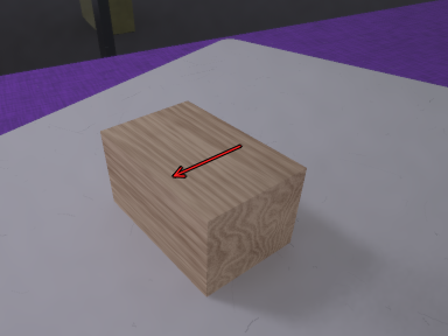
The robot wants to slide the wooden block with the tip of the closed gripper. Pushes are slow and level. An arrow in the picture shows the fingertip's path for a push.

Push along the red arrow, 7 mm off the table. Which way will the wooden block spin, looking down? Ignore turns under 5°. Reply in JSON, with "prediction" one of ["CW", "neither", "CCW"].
{"prediction": "CCW"}
